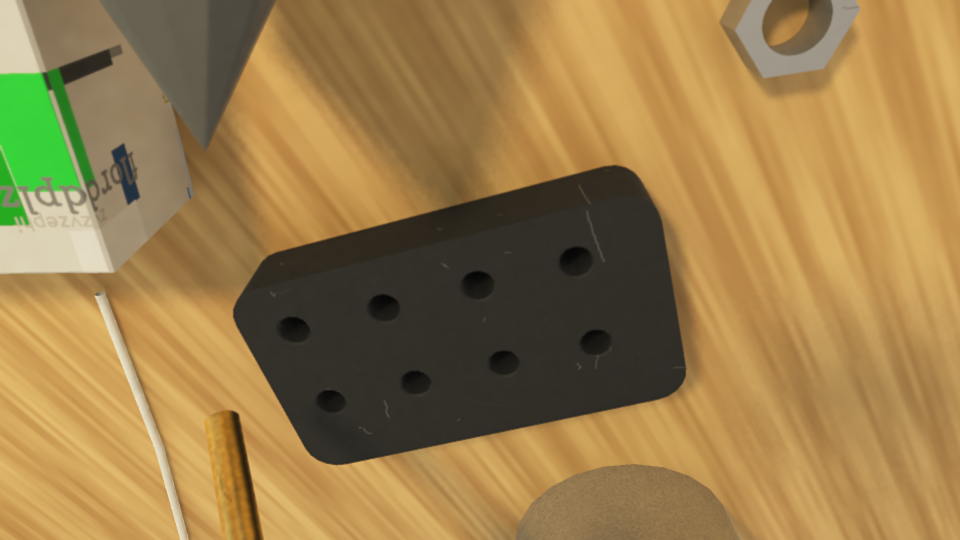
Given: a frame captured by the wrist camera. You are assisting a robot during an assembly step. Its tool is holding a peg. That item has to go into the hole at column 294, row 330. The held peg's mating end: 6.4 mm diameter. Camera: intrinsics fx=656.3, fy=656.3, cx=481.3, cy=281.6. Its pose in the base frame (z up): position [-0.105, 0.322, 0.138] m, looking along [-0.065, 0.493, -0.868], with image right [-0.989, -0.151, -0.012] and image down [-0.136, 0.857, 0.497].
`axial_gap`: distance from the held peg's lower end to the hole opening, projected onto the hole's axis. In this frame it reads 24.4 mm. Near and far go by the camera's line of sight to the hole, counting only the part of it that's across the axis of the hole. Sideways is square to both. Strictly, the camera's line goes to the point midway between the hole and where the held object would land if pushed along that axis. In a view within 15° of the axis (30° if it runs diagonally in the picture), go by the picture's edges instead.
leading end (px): x=222, y=420
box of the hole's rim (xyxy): [278, 317, 309, 343]
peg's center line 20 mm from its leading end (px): x=238, y=514
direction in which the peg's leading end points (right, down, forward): [-0.39, -0.70, 0.61]
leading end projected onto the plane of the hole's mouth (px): x=260, y=346
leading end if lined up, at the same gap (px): x=260, y=403

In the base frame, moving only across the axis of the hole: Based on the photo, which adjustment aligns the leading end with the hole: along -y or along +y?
-y

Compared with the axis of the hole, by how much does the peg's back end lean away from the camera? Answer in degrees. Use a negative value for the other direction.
5

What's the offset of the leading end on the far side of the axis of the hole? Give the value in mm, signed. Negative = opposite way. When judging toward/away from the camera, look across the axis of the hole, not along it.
8

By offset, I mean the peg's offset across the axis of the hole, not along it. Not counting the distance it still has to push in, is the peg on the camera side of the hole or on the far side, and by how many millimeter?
On the far side, 8 mm.

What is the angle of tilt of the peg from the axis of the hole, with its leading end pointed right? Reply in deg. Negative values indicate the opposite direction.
-30

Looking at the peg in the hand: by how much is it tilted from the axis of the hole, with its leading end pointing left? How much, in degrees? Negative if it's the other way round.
30

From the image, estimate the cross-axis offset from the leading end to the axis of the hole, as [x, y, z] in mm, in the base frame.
[-7.4, -5.6, 0.0]

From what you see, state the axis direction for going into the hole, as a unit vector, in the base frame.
[0.00, 0.00, -1.00]
